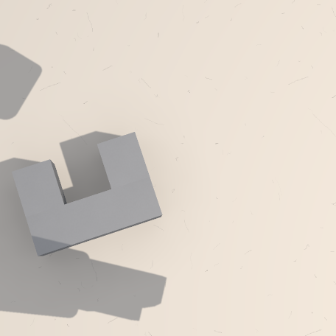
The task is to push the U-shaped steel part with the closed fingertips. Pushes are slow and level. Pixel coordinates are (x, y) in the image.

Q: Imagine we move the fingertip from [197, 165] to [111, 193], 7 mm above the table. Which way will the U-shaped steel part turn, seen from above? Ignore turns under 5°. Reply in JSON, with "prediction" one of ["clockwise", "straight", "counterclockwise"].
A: {"prediction": "straight"}
